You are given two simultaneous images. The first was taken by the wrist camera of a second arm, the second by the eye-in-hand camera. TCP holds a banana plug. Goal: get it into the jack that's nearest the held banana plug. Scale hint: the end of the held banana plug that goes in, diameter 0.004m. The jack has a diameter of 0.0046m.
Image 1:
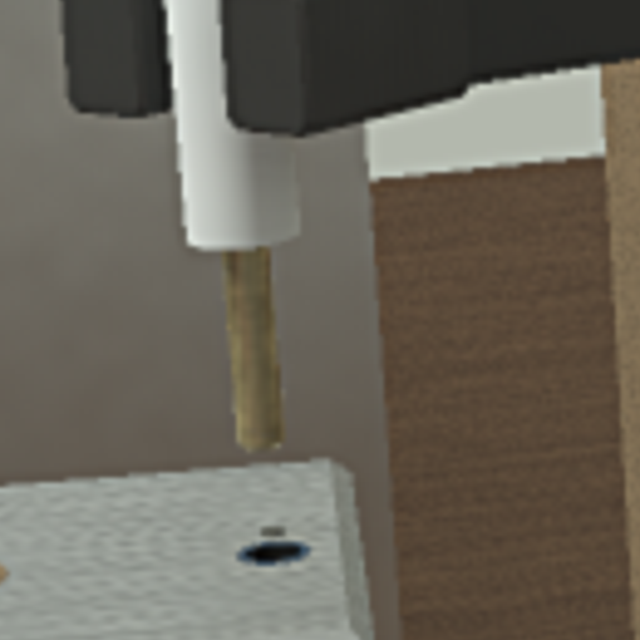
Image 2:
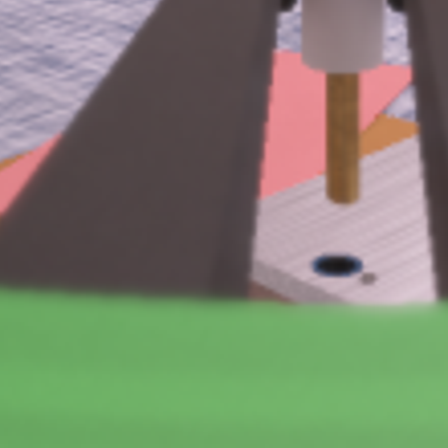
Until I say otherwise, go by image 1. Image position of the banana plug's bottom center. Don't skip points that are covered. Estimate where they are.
(262, 446)

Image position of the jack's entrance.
(274, 553)

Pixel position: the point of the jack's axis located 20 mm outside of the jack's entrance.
(256, 318)

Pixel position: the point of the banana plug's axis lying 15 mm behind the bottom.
(247, 270)

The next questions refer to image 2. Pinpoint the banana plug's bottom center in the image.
(343, 201)

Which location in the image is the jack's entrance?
(337, 265)

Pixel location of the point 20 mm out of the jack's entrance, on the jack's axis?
(336, 115)

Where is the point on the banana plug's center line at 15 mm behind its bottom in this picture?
(342, 84)

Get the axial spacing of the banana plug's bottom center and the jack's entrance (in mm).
9.0

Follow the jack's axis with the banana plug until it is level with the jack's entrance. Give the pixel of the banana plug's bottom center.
(343, 266)

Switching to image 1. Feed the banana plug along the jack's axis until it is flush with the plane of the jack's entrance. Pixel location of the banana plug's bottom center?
(270, 550)

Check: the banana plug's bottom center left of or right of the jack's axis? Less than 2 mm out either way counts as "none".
none

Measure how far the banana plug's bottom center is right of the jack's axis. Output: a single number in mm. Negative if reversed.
-0.3
